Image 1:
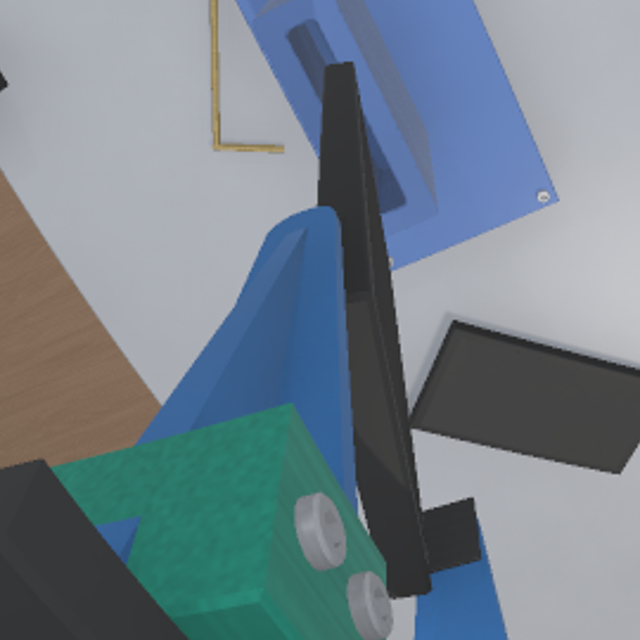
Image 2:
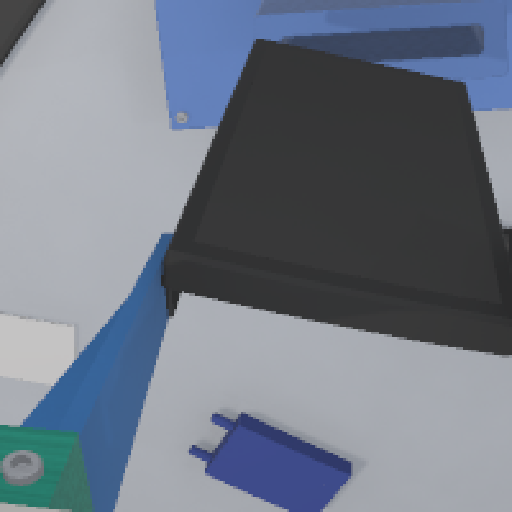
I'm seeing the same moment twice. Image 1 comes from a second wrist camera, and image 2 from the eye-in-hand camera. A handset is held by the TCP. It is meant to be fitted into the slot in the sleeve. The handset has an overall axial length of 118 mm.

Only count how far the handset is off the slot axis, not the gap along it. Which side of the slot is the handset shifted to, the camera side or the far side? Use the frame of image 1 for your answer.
The far side, 6 mm.
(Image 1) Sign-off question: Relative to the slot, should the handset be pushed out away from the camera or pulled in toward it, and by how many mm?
In toward the camera, 6 mm
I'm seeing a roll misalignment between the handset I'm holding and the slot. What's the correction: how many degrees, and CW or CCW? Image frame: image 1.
16° CCW
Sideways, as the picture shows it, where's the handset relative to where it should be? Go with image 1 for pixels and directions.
Too far right
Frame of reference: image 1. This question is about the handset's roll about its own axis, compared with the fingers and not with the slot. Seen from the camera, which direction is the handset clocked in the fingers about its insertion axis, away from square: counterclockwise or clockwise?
clockwise
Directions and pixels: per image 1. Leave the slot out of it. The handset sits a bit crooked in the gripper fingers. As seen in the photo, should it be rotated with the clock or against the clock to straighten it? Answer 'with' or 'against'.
against
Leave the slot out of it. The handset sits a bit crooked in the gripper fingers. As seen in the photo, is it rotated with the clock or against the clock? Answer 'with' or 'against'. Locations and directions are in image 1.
with
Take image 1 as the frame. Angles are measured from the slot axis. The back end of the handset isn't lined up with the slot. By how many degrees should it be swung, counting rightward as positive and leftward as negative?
-3°
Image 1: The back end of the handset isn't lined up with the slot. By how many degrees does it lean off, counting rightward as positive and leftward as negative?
+3°
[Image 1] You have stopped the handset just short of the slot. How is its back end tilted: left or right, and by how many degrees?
Right, 3°
